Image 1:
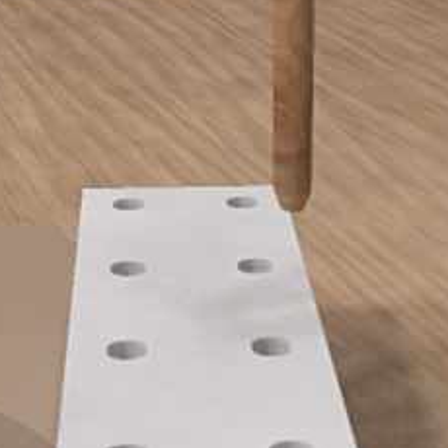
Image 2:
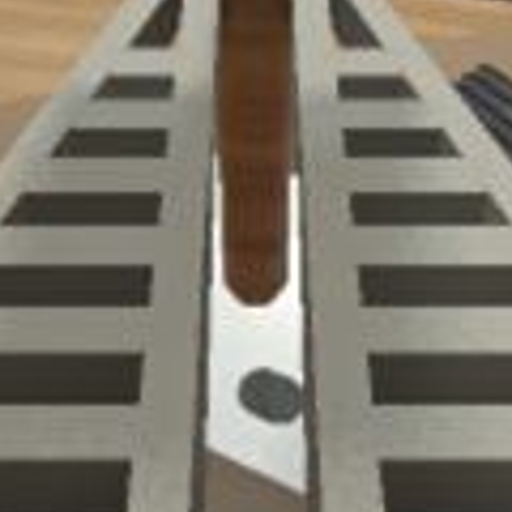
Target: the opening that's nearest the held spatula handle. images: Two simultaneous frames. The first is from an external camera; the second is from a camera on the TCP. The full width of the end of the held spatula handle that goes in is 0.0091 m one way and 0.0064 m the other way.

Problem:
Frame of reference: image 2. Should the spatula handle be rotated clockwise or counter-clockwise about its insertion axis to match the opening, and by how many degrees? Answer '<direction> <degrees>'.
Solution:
clockwise 25
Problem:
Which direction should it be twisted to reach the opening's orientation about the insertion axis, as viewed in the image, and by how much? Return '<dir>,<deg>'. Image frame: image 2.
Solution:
clockwise,25
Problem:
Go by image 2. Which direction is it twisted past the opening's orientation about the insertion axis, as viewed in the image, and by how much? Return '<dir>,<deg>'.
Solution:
counterclockwise,25
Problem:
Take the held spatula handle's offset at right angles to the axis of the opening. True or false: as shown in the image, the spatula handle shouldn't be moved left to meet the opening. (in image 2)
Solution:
True
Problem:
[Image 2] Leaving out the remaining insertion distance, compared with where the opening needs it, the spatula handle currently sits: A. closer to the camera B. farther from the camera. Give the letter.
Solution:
A
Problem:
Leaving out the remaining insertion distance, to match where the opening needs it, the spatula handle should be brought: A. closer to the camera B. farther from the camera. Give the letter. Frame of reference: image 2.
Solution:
B
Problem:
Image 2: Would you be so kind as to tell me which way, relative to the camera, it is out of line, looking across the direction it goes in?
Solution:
Toward the camera
